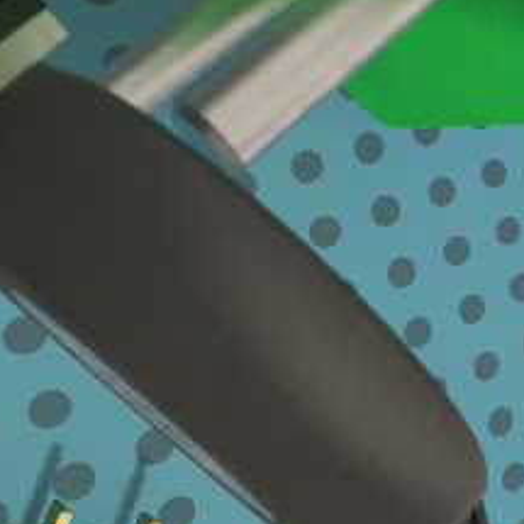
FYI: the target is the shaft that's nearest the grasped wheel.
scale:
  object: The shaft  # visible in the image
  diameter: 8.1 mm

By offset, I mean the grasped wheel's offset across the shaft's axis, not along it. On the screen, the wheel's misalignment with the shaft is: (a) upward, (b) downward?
(b) downward
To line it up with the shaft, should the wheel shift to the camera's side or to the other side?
the other side
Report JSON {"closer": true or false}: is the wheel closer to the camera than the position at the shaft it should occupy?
{"closer": true}
